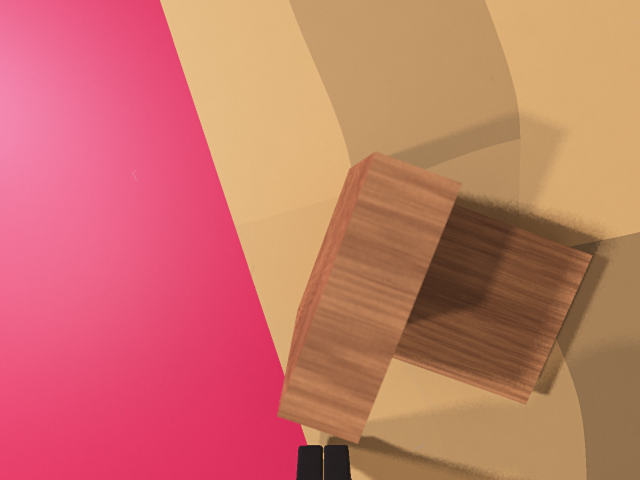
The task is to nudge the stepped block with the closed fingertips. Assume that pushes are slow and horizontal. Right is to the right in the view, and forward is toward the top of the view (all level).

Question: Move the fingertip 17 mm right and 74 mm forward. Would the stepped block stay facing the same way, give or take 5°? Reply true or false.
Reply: false

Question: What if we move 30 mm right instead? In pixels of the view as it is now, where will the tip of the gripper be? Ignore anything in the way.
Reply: (407, 454)

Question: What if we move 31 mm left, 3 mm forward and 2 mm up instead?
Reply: (235, 450)
